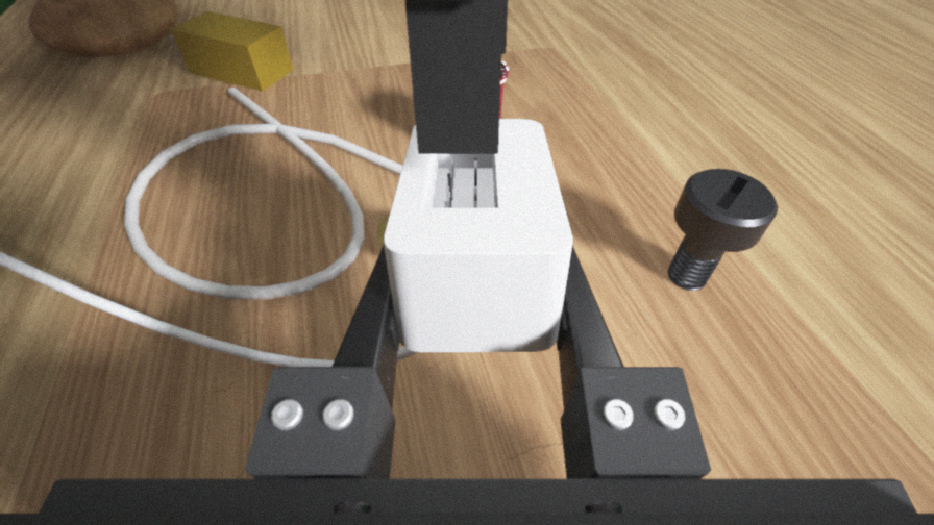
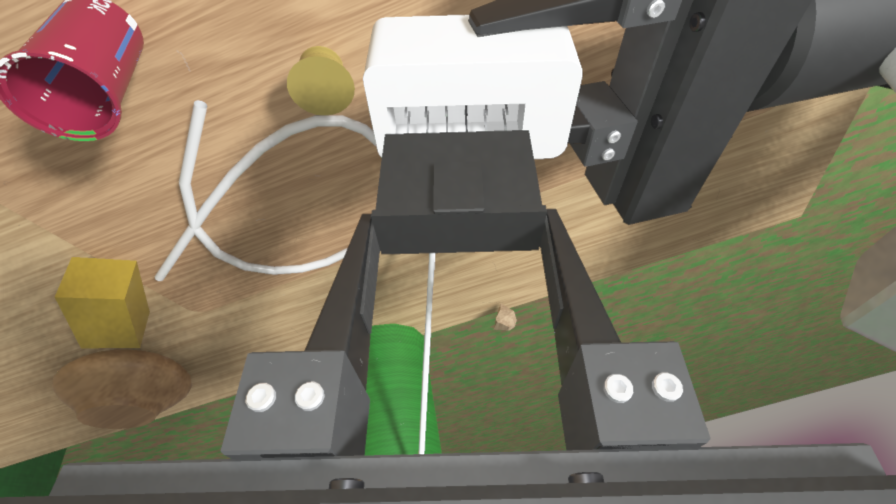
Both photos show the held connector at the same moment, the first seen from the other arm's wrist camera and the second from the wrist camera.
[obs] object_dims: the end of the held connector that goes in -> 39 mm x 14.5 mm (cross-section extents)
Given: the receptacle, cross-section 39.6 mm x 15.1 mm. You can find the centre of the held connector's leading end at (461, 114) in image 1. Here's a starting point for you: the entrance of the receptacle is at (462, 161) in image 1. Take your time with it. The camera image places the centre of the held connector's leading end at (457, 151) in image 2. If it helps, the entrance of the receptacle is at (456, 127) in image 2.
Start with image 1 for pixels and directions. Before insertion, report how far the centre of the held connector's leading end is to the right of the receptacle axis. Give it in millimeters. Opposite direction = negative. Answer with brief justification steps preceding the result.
Leading end at (461, 114), receptacle at (462, 161)
Gap along the axis ≈ 11.0 mm
Pushed straight in, it lands at (462, 161)
Its miss has a component of 0.0 px to the left
Scale that way ≈ 4.4 px/mm
Offset = 0.0 / 4.4 = 0.0 mm
Final answer: 0.0
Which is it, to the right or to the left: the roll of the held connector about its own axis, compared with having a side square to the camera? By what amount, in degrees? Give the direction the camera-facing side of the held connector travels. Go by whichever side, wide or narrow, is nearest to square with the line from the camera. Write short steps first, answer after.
Across its leading end, its midline runs from (427, 114) to (495, 114)
Square to the camera, that would run from (427, 114) to (495, 113)
So it's rolled about 2° to the left
Final answer: 2 degrees left
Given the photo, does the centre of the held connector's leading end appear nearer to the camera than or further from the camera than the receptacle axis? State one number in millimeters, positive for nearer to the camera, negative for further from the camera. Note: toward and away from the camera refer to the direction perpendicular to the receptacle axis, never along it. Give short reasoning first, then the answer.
Image 1: leading end at (461, 114), receptacle at (462, 161)
Image 2: leading end at (457, 151), receptacle at (456, 127)
Let g be the gap along the axis, d the offset away from image 1's camera, and s the offset to the right in image 1
s ≈ 0.0 mm
In image 1 it looks 9.9 mm out along the axis: 0.89 g + 0.45 d = 9.9
In image 2 it looks 0.0 mm across the axis (right is positive): -1.0 d - 0.04 s = 0.0
Solving: g = 11.1 mm, d = 0.0 mm
Final answer: 0.0
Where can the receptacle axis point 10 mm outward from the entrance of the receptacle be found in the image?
(461, 118)
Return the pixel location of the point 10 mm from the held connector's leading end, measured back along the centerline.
(460, 64)
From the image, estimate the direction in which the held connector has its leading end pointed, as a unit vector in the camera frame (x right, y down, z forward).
[0.00, 0.78, 0.63]
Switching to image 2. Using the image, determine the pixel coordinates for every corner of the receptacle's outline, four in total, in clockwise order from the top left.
(386, 107), (525, 103), (520, 145), (393, 148)
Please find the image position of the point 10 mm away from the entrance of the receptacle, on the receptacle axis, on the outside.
(457, 149)
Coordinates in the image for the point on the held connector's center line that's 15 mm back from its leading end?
(458, 190)
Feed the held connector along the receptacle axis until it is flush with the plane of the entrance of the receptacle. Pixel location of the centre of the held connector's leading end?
(456, 127)
